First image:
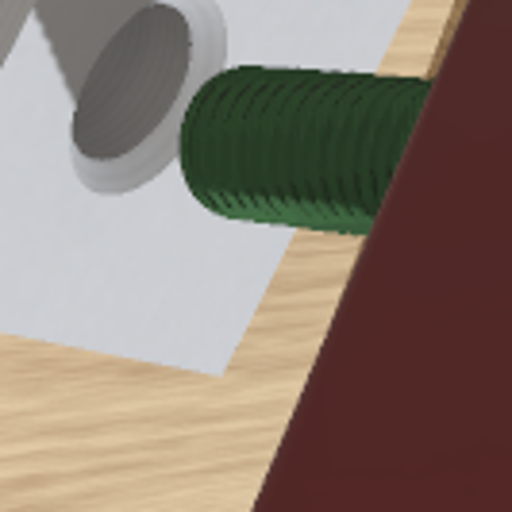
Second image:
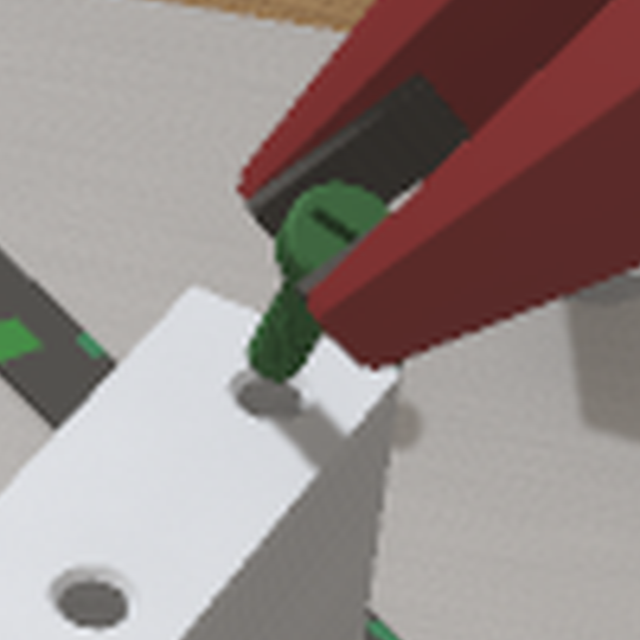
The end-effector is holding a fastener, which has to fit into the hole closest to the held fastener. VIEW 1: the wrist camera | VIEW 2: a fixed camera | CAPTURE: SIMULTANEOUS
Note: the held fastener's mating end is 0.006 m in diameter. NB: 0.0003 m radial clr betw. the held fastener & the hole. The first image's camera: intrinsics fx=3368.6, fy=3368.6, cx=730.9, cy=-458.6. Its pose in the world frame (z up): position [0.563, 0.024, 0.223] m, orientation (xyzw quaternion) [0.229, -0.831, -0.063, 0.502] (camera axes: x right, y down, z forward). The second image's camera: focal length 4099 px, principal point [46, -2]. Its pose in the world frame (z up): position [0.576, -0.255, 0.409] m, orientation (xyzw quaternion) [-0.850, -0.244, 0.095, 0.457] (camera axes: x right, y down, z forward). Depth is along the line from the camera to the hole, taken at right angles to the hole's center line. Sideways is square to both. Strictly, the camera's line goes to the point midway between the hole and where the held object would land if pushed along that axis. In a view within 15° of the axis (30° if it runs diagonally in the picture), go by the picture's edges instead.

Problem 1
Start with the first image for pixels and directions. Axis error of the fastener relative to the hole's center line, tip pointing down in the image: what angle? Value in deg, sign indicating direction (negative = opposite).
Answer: 14
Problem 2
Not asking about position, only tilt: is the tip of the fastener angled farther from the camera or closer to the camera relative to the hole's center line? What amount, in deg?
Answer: 22° farther
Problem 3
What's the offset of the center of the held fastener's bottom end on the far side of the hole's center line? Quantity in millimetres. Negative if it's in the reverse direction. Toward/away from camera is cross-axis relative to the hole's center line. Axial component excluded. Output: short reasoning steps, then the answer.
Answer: The first image: tip at [236, 141], hole at [150, 93]
The second image: tip at [274, 356], hole at [271, 392]
Let g be the gap along the axis, d the offset away from the first image's camera, and s the offset downward in the first image
s ≈ 0.0 mm
In the first image it looks 3.8 mm out along the axis: 0.83 g + 0.56 d = 3.8
In the second image it looks -0.1 mm across the axis (right is positive): -0.87 d + 0.5 s = -0.1
Solving: g = 4.5 mm, d = 0.1 mm
Answer: 0.1
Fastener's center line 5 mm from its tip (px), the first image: [318, 149]
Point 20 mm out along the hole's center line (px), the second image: [290, 233]
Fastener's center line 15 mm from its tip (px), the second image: [313, 291]
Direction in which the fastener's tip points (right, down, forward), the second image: [-0.20, 0.49, 0.85]
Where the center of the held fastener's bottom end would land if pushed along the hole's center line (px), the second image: [270, 391]
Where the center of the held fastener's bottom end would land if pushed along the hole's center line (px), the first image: [152, 93]
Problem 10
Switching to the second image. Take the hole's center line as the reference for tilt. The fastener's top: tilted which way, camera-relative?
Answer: Toward the camera.
